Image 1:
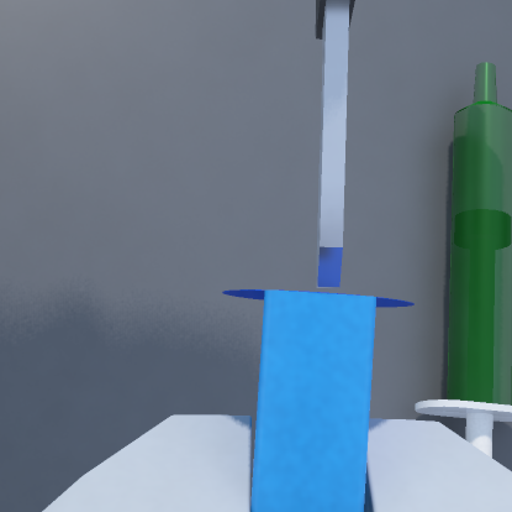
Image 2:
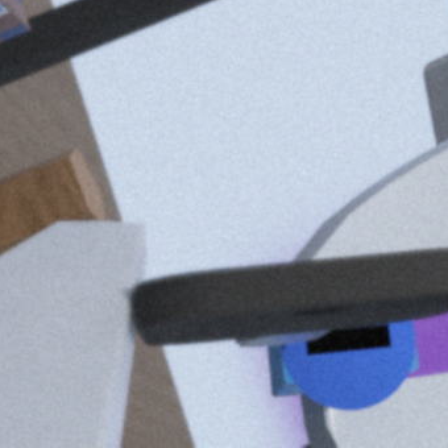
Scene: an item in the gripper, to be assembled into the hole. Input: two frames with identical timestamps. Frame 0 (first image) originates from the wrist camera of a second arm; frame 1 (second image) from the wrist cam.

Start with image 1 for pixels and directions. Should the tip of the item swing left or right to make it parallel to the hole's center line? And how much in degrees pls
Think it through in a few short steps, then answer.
Tip at (327, 287)
20 mm back along its center line: (334, 49)
If it were straight, that would be at (342, 51)
The difference has a component of 8.1 px left
At about 11.85 px/mm, that's 8.1 / 11.85 = 0.7 mm
Its rear end leans asin(0.7 / 20) = 2° that way, so its tip points right
So: 2° left
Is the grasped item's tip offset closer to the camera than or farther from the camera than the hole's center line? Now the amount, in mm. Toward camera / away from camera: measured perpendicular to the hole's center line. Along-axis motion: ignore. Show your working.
Tip at (327, 287), hole at (318, 299)
Gap along the axis ≈ 1.5 mm
Pushed straight in, it lands at (326, 305)
Its miss has a component of 6.0 px farther from the camera
Scale that way ≈ 0.73 px/mm
Offset = 6.0 / 0.73 = 8.2 mm
So: 8.2 mm farther
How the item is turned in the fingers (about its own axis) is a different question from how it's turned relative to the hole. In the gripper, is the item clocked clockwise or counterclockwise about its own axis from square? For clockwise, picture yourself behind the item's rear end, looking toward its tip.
Counterclockwise
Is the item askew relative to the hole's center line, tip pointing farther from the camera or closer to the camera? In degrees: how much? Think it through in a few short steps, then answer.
Tip at (327, 287)
20 mm back along its center line: (334, 49)
If it were straight, that would be at (342, 51)
The difference has a component of 1.6 px closer to the camera
At about 3.67 px/mm, that's 1.6 / 3.67 = 0.4 mm
Its rear end leans asin(0.4 / 20) = 1° that way, so its tip points farther from the camera
So: 1° farther
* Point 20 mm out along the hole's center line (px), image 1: (334, 37)
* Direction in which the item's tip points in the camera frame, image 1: [-0.03, 1.00, -0.03]
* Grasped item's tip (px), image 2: (271, 336)
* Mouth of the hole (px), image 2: (348, 339)
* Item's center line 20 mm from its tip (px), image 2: (288, 319)
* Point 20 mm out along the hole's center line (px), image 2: (374, 316)
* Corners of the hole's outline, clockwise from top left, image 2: (304, 332), (388, 324), (391, 347), (307, 355)
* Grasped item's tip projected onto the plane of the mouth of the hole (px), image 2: (270, 338)
